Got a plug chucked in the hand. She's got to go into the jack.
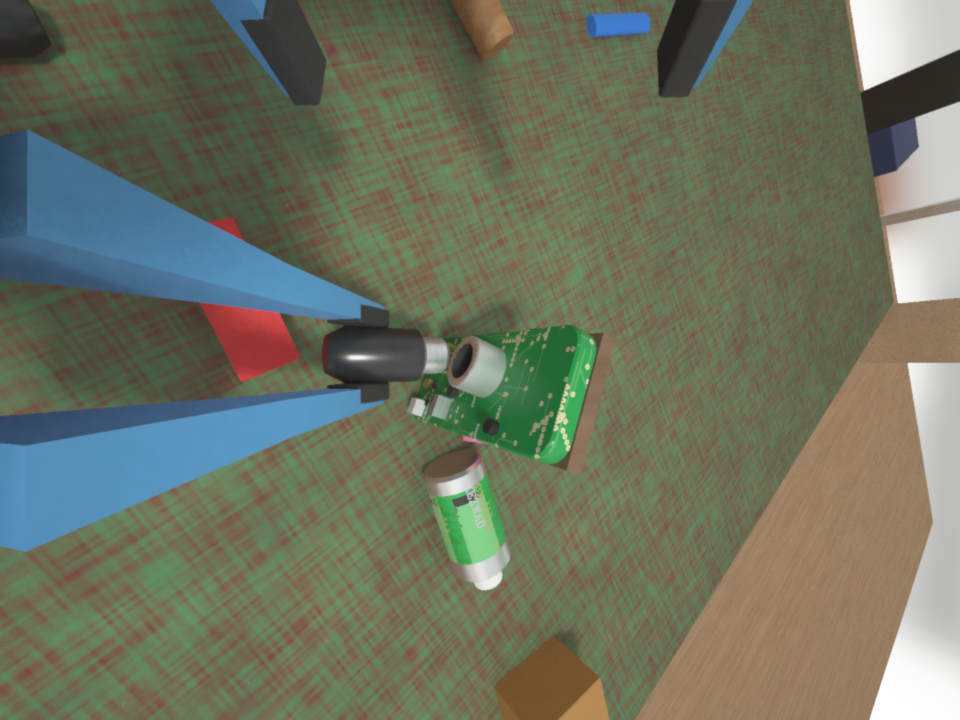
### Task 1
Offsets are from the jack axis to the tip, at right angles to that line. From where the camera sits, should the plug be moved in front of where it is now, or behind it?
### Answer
in front
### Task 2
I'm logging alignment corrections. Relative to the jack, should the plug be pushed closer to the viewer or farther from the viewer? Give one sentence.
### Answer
It should be pushed closer to the viewer.
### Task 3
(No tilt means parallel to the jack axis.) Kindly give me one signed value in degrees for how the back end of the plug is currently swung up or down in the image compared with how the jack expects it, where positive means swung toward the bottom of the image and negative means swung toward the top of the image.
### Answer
+21°
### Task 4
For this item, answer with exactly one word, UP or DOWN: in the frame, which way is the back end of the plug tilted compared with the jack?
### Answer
DOWN
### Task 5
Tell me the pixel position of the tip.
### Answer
(444, 355)
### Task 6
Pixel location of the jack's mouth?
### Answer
(462, 360)
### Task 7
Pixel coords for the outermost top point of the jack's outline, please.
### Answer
(469, 343)
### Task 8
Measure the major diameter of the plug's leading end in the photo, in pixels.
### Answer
24 px
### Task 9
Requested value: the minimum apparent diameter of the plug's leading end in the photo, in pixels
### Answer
11 px
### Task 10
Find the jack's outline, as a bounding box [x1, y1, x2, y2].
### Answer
[451, 343, 473, 378]
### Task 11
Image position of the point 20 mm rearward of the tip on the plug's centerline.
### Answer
(401, 355)
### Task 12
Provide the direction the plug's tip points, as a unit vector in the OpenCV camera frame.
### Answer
[0.86, 0.00, 0.51]
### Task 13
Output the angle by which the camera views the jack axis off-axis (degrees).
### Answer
63°
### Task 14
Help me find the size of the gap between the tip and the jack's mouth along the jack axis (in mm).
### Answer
5.6 mm
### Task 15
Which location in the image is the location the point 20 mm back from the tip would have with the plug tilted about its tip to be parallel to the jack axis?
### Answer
(404, 338)
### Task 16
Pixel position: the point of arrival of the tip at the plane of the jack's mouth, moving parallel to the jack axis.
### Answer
(454, 359)
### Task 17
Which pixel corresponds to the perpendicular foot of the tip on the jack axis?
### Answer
(451, 356)
